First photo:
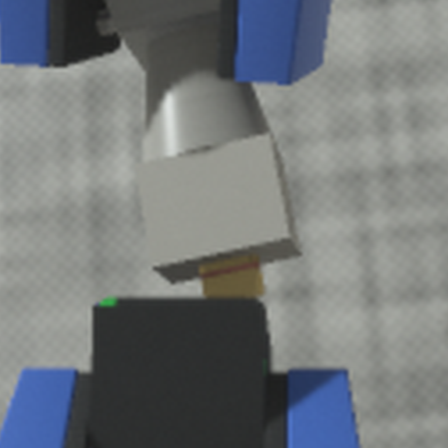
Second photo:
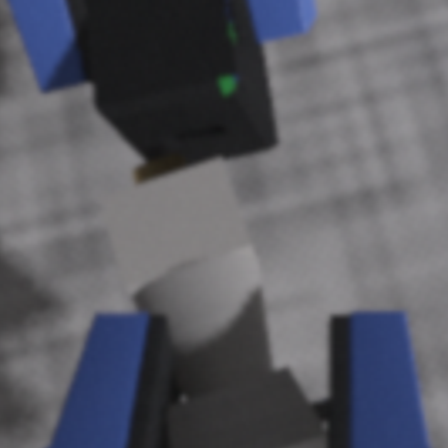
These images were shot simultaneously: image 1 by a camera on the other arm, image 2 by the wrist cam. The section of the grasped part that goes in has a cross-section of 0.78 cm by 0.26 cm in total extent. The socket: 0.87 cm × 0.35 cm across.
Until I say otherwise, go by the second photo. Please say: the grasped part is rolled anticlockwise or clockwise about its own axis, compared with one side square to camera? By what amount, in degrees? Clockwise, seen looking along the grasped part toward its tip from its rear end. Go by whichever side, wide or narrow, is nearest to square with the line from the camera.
Hard to tell from this view: somewhere between 1 degree clockwise and 28 degrees anticlockwise. A closer look or another angle would help.

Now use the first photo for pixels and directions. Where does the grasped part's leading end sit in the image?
(235, 300)

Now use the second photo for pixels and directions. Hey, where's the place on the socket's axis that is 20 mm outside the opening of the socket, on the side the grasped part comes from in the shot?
(213, 270)

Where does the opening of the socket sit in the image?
(194, 135)

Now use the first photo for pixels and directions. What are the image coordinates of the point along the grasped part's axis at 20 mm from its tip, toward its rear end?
(208, 150)

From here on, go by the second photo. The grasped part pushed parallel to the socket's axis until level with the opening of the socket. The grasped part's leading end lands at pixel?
(155, 144)

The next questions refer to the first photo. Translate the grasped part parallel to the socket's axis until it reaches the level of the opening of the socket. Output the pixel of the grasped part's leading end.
(235, 321)

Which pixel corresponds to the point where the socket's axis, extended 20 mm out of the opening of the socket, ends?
(191, 171)

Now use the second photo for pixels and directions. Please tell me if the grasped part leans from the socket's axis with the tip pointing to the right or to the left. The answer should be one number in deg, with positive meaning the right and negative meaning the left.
-9

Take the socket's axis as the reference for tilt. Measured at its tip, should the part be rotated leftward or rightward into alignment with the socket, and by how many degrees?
Rightward, 9°

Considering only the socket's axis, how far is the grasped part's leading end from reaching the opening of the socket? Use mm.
3 mm

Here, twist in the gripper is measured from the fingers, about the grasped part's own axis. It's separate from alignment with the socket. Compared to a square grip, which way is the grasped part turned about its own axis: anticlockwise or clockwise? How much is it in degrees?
Hard to tell from this view: probably between 20 degrees clockwise and 9 degrees anticlockwise. I'd look again from closer, or from another side.

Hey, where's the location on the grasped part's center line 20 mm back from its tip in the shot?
(198, 289)

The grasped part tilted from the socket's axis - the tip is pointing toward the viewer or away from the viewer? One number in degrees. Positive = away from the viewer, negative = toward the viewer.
5

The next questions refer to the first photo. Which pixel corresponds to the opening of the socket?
(188, 321)

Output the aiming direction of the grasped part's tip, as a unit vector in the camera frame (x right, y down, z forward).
[0.19, 0.94, -0.29]

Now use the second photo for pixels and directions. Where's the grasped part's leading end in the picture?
(157, 163)

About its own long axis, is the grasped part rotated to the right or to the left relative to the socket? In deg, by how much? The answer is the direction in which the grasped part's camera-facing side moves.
Can't tell exactly from this view: probably between 14 degrees left and 15 degrees right. I'd look again from closer, or from another side.

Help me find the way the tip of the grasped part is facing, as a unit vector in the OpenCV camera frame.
[-0.33, -0.82, 0.47]
